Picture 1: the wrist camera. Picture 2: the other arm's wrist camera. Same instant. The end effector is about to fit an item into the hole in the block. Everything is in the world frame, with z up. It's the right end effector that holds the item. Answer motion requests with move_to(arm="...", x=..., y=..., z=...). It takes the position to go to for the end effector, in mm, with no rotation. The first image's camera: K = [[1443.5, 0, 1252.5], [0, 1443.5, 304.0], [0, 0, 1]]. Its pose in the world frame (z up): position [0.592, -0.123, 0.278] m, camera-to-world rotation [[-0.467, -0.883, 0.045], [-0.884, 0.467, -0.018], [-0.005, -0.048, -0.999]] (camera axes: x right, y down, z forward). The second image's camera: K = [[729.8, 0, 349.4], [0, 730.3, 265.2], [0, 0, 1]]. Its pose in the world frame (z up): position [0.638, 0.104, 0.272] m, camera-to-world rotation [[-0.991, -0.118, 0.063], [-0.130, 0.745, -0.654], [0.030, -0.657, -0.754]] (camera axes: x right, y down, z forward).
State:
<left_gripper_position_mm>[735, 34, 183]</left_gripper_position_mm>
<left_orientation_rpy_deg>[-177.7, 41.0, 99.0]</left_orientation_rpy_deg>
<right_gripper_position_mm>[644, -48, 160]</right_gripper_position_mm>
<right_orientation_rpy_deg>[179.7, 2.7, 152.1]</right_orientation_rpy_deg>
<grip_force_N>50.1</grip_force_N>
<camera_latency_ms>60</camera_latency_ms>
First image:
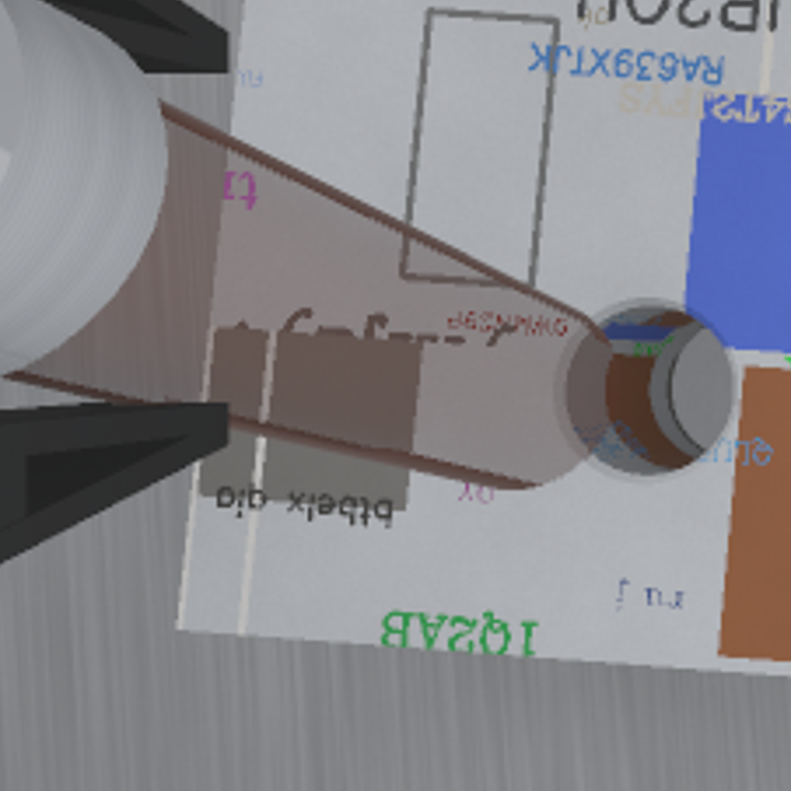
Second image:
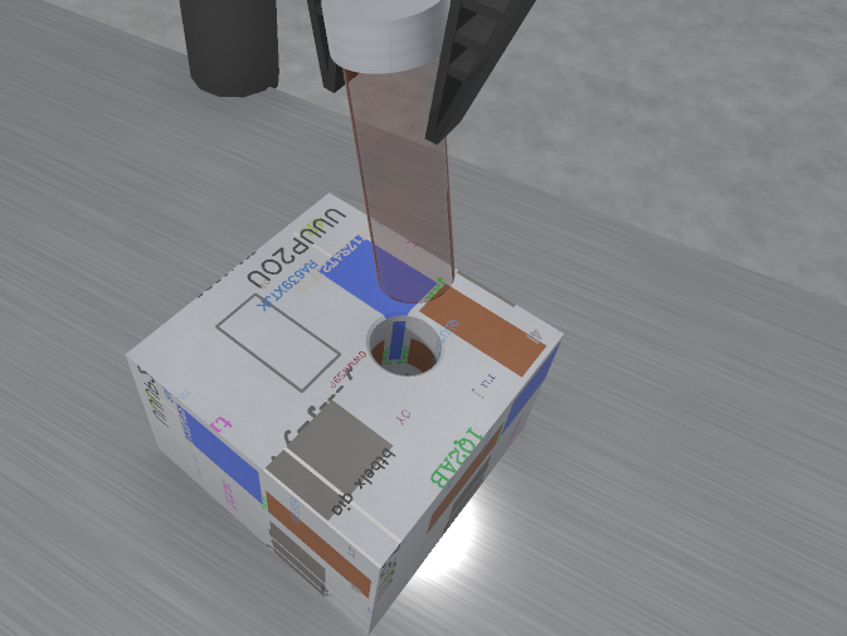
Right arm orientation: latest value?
[179.7, 2.7, 152.1]
